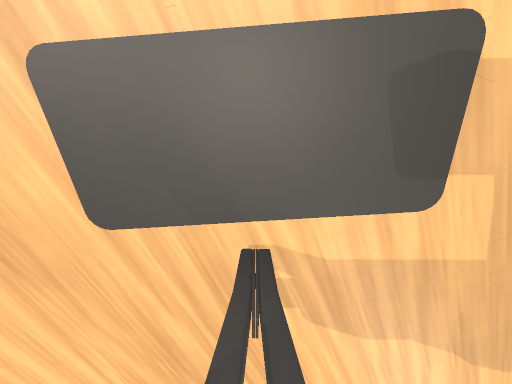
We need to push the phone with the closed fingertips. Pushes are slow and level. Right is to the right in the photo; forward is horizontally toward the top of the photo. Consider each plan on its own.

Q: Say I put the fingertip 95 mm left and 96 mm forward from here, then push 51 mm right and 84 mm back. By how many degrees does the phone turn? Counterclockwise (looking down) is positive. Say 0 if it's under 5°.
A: 22

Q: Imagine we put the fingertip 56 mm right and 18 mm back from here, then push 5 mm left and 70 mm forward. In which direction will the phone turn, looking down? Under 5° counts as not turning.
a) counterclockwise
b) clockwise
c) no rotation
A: a
